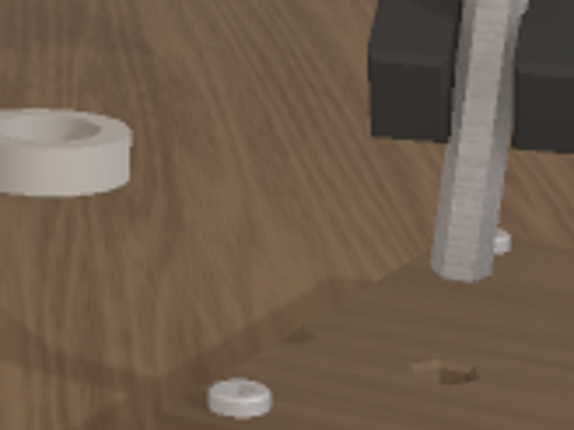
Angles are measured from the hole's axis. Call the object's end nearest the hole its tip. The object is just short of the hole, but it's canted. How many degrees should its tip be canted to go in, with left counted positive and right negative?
-3°

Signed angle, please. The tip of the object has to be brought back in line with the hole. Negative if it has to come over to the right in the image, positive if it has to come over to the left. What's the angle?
-3°

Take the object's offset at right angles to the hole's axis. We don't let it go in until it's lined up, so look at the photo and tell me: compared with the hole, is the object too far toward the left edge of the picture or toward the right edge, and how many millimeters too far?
Toward the right edge, 0.9 mm

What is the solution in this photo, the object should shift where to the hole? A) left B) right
A

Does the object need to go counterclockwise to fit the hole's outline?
No
